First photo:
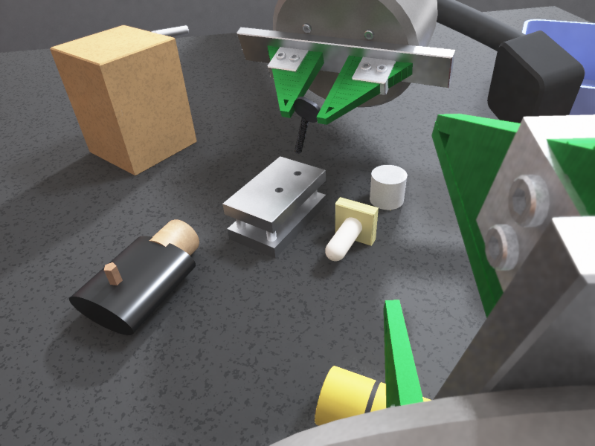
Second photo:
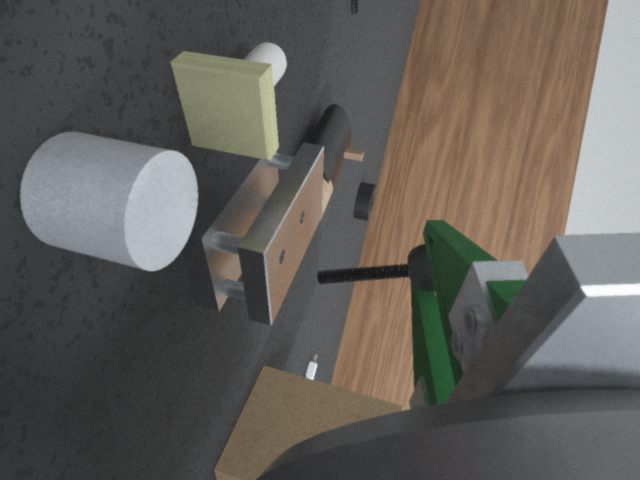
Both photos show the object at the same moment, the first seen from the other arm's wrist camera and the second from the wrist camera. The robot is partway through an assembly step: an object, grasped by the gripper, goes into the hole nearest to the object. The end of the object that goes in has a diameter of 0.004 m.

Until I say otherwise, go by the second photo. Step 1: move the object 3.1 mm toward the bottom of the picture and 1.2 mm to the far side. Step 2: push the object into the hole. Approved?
No. That move goes the wrong way. Swing the object's back end 17 deg toward the bottom of the picture and 9 deg to the far side, pivoting on its tip. Move the object 3.1 mm toward the top of the picture and 1.2 mm to the far side. Then guide it straight in.
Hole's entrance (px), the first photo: (297, 173)
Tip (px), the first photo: (298, 151)
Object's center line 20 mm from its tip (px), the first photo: (304, 124)
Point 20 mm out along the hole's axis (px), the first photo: (295, 141)
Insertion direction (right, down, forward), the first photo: [0.04, 0.77, 0.64]
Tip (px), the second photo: (319, 277)
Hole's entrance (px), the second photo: (282, 256)
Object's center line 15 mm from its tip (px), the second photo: (372, 273)
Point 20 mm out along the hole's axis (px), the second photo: (350, 273)
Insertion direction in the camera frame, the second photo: [-0.96, -0.22, 0.19]
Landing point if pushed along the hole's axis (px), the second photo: (278, 267)
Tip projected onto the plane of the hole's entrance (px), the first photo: (298, 170)
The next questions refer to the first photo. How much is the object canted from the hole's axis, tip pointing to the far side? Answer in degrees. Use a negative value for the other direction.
16
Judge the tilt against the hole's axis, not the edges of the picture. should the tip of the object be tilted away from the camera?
no
